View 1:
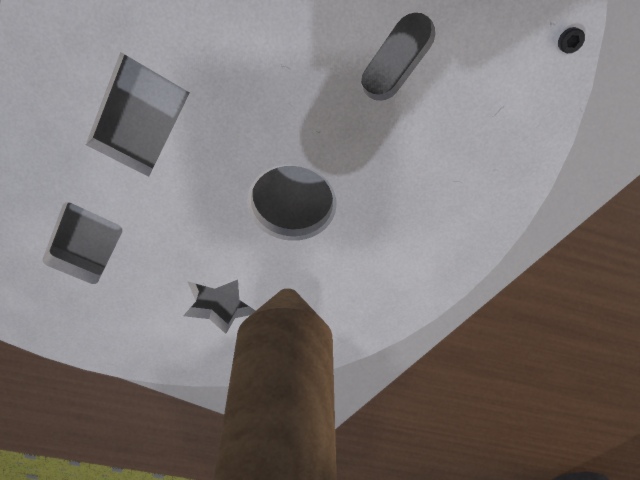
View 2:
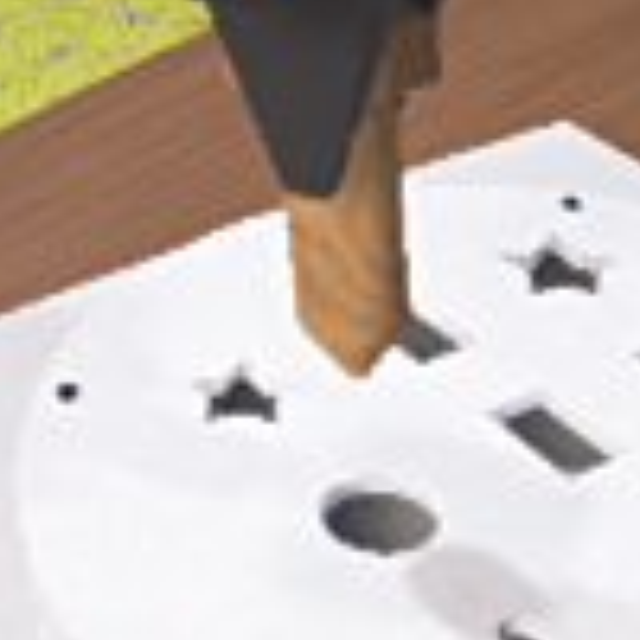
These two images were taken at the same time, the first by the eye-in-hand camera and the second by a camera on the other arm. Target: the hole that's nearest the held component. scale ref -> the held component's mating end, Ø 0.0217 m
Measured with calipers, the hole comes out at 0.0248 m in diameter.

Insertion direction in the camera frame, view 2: [0.03, 0.69, 0.73]
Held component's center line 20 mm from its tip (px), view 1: [283, 365]

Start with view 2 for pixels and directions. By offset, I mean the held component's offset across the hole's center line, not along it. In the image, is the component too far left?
Yes

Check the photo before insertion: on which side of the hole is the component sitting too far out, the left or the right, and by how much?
The left, 5.9 mm
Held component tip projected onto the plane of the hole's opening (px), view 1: [294, 221]
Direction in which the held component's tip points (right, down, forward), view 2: [0.13, 0.71, 0.69]
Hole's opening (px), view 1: [291, 204]
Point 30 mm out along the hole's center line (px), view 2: [388, 392]

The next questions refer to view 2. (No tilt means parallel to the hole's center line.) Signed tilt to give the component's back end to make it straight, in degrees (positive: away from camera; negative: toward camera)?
-2°

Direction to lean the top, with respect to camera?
Toward the camera.
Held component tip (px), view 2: [358, 374]
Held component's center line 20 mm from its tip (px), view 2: [351, 284]
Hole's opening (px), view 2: [381, 511]
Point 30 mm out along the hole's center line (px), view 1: [285, 268]
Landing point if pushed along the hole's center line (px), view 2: [353, 505]
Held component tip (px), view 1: [288, 294]

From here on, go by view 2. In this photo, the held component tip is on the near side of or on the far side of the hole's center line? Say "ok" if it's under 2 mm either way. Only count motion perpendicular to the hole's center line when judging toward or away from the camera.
ok

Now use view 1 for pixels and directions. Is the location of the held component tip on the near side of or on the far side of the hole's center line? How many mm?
Far side, 5.9 mm
